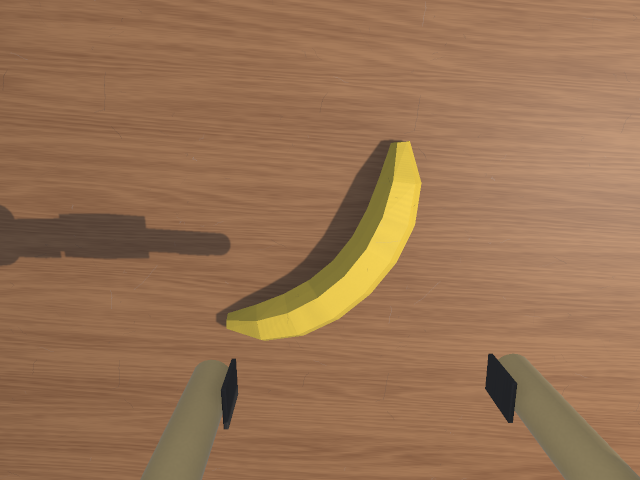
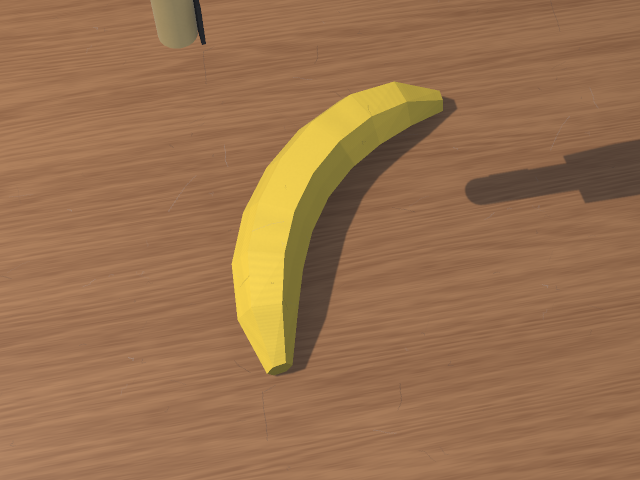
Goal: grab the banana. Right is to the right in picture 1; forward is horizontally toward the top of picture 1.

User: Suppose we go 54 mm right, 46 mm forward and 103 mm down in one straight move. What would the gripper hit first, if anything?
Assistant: Nothing
